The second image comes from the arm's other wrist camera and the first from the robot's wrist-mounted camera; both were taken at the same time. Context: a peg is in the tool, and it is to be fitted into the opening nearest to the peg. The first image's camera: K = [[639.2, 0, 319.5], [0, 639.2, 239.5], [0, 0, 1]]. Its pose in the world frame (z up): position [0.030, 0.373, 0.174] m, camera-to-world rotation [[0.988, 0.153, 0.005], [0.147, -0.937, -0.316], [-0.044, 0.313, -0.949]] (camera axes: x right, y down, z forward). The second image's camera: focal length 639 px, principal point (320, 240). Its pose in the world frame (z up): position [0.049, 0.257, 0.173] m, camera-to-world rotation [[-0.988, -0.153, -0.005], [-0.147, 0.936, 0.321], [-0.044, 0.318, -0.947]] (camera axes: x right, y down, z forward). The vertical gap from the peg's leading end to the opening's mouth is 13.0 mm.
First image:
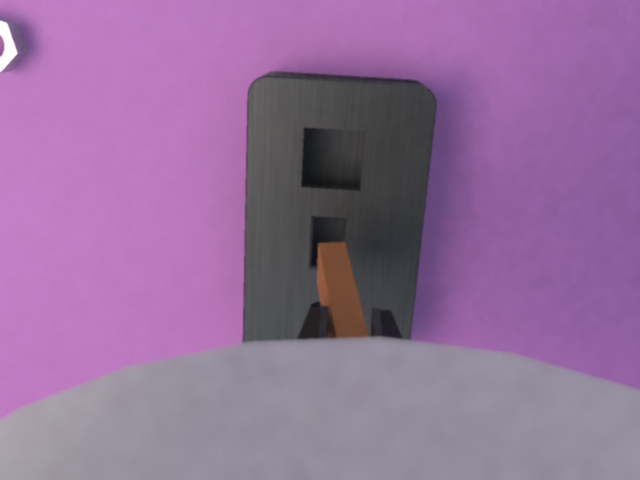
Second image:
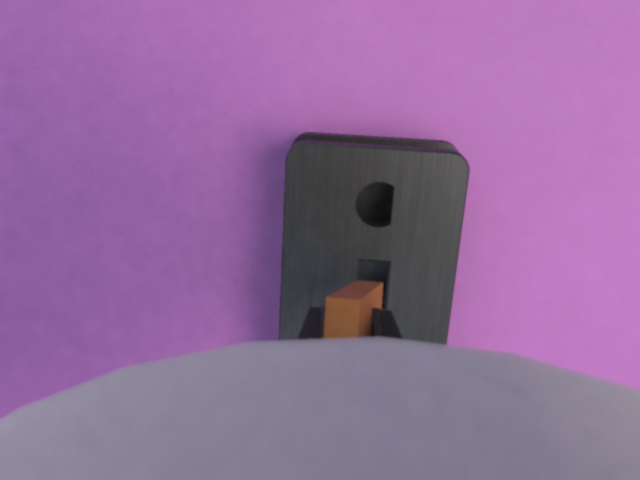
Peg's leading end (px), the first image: (330, 262)
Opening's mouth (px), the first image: (327, 244)
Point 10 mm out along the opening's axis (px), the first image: (325, 257)
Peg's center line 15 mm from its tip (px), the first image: (339, 304)
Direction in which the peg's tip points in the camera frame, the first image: [-0.12, -0.58, 0.81]
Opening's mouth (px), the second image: (372, 285)
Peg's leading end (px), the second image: (368, 305)
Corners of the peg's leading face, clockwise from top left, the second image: (357, 280), (383, 282), (380, 330), (354, 328)
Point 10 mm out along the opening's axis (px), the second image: (373, 301)
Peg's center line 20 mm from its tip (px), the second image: (357, 315)
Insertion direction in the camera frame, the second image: [0.04, -0.32, 0.95]
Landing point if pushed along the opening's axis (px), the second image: (367, 284)
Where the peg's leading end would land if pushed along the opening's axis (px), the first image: (331, 245)

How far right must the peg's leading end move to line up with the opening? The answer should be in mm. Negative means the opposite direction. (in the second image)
1.2

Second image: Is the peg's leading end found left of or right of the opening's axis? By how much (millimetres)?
1.2 mm left

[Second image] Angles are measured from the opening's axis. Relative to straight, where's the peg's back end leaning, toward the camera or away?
It's leaning toward the camera.

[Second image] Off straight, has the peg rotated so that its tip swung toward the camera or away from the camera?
Away from the camera

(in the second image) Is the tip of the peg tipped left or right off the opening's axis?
Right

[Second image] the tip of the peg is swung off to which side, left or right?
right

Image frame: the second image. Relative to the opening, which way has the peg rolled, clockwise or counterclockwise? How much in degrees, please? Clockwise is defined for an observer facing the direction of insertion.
1.8° counterclockwise
